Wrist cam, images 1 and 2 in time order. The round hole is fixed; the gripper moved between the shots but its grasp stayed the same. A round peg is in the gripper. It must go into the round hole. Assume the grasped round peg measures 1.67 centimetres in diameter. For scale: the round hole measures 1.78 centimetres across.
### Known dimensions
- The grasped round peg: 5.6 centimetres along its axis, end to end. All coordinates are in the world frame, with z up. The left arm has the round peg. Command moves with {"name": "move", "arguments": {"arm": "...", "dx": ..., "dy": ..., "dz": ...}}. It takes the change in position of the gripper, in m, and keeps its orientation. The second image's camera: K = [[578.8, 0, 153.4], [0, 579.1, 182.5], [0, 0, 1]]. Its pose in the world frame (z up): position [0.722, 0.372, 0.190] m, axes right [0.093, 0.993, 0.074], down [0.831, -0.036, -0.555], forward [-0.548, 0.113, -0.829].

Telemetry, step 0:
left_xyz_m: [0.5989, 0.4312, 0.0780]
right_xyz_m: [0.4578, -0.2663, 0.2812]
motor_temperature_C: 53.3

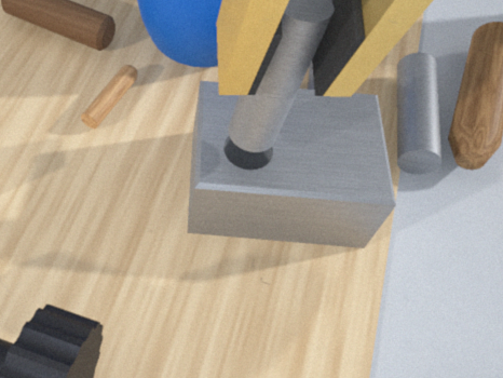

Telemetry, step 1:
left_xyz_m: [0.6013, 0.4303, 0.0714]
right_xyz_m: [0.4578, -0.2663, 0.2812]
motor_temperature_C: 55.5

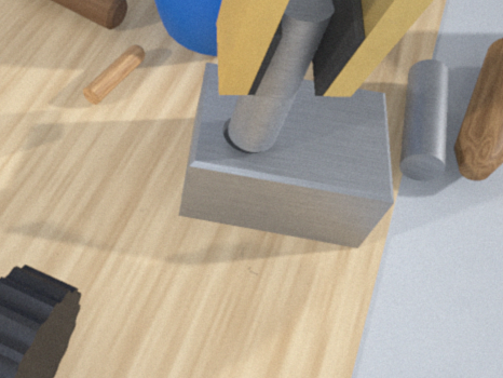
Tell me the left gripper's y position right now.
0.4303 m
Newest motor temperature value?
55.5 C
